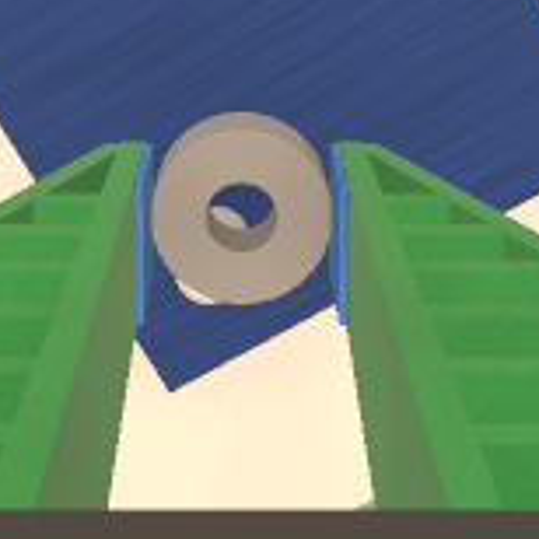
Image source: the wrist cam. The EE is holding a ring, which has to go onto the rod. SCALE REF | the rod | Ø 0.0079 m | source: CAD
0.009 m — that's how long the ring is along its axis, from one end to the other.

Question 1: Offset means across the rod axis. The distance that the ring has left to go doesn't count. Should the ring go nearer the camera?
No
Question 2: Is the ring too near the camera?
Yes
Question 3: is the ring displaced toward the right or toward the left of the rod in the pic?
toward the right
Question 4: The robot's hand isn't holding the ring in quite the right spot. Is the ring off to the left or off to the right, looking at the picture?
It's off to the right.
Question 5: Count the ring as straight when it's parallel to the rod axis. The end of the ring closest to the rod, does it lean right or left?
It leans left.
